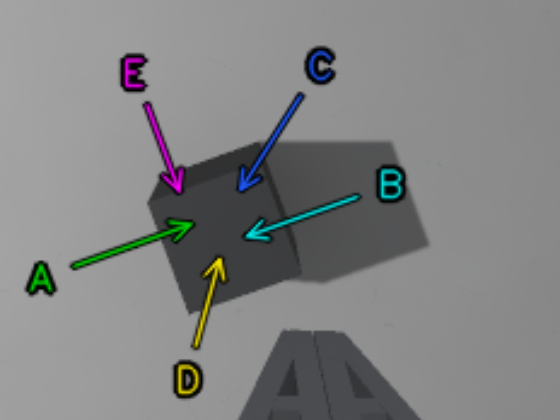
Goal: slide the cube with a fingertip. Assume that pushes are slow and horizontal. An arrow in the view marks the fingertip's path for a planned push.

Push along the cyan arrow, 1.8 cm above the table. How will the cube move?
It slides, and turns clockwise by about 25° (seen from above).

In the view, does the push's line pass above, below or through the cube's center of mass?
Below it

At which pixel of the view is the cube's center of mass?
(226, 222)

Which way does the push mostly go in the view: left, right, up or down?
left

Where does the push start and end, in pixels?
From (357, 196) to (247, 236)
